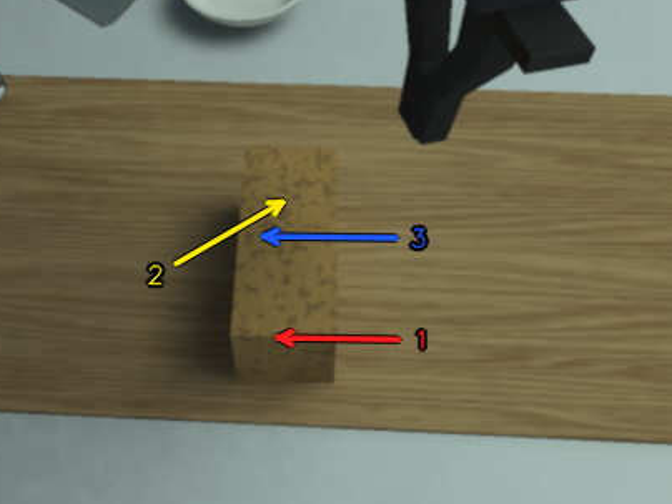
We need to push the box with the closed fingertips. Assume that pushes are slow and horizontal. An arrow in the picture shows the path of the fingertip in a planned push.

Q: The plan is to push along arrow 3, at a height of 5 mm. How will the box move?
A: It slides, and turns counterclockwise by about 40° (seen from above).
